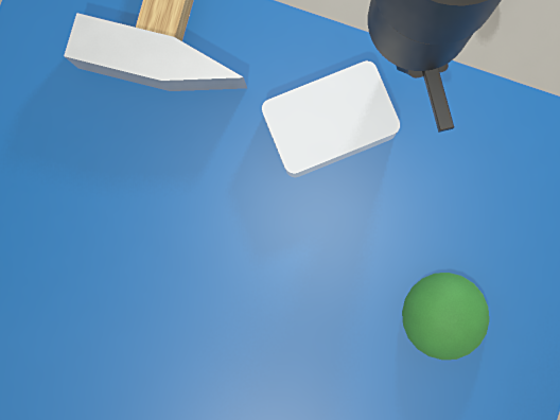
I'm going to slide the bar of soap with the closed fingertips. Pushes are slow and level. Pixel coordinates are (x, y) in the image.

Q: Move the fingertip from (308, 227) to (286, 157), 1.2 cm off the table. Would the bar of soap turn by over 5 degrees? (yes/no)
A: yes
